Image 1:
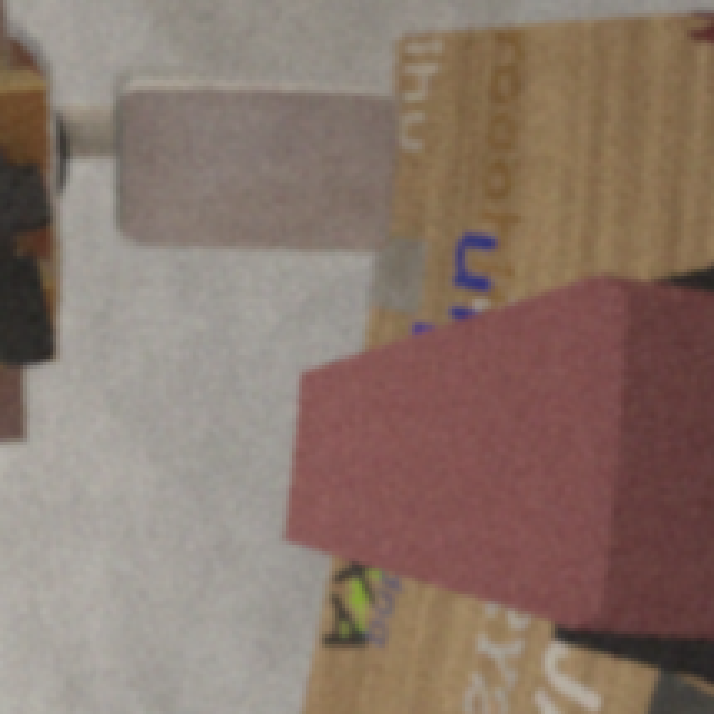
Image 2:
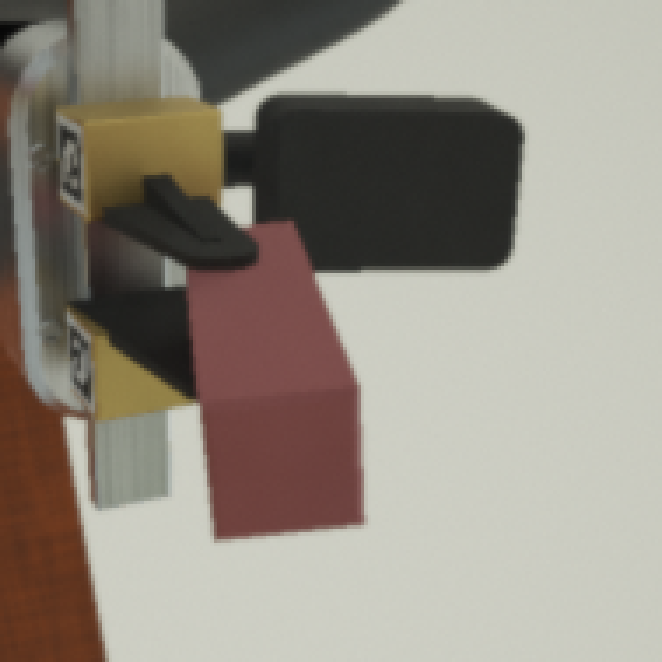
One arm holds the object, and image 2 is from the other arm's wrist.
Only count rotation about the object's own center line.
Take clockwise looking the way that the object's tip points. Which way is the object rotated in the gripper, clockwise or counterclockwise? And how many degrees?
5° clockwise
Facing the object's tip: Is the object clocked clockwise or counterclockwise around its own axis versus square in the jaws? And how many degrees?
5° counterclockwise
